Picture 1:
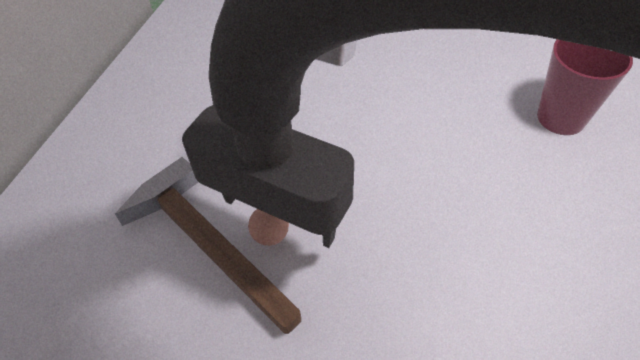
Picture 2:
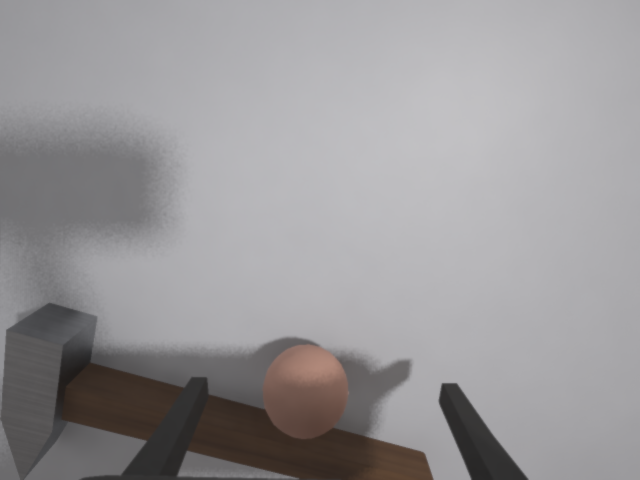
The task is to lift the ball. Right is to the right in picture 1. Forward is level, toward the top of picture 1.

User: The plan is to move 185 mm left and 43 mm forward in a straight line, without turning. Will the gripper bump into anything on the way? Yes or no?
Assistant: Yes
